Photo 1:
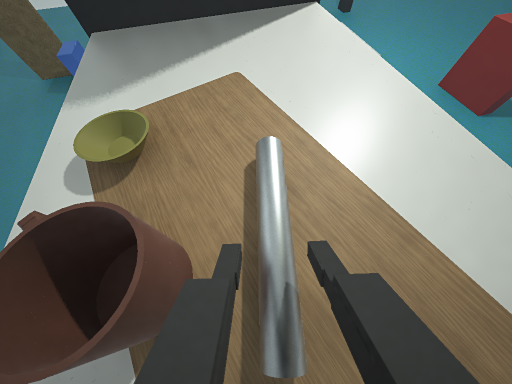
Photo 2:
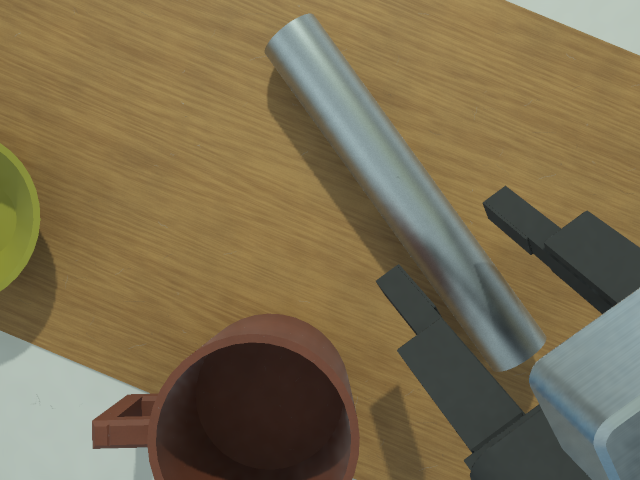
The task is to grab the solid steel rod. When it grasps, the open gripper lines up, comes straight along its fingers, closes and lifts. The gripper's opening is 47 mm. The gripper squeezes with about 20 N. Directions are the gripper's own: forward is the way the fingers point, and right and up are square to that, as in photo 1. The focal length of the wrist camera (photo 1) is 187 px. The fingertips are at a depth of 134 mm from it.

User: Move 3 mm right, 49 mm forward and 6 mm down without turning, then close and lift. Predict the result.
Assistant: It's held firmly, and lifts cleanly.

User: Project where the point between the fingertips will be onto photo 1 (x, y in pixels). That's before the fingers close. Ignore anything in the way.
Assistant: (273, 226)

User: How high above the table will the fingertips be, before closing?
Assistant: 10 mm
